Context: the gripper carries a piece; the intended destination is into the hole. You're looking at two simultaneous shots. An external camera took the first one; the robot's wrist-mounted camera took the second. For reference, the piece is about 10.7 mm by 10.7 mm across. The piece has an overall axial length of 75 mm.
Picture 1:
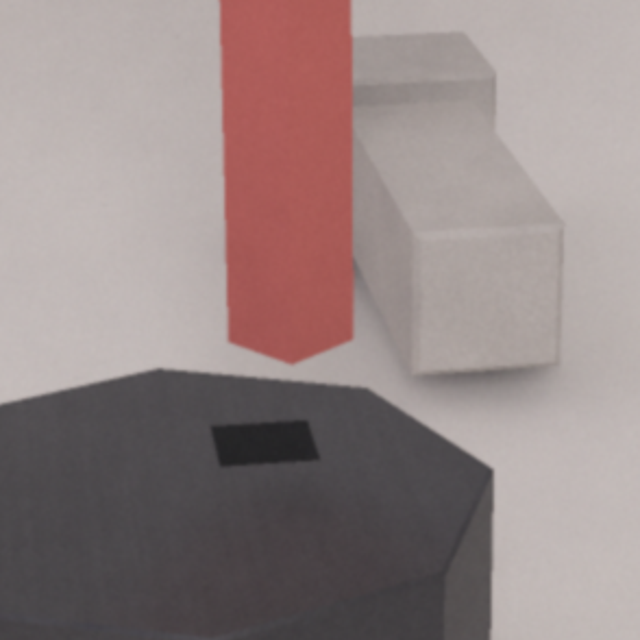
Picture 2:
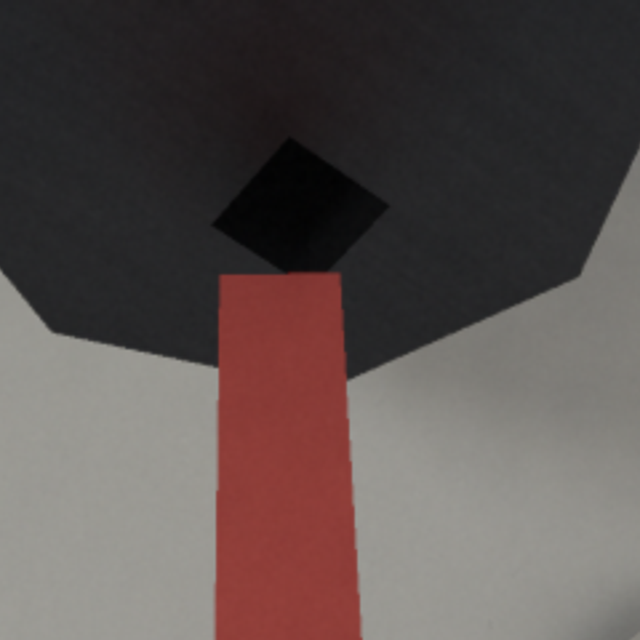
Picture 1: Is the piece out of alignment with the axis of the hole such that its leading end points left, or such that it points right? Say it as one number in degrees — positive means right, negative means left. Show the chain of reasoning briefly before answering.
Leading end at [290, 341]
30 mm back along its center line: [287, 100]
If it were straight, that would be at [287, 100]
The difference has a component of 0.0 px right
At about 8.64 px/mm, that's 0.0 / 8.64 = 0.0 mm
Its tail end leans asin(0.0 / 30) = 0° that way
Final answer: 0
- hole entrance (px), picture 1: [264, 442]
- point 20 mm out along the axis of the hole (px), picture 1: [261, 289]
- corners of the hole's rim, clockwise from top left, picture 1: [210, 426], [307, 419], [320, 460], [219, 467]
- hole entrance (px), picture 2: [300, 215]
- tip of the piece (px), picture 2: [280, 322]
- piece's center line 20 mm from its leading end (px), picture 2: [284, 467]
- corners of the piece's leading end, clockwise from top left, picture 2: [219, 275], [339, 273], [339, 368], [224, 370]
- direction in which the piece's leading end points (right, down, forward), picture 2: [-0.03, -0.72, 0.69]
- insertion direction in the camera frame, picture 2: [-0.03, -0.72, 0.69]
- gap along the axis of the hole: 13.1 mm
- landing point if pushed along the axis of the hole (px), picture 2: [279, 239]
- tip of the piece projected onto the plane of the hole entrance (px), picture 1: [292, 440]
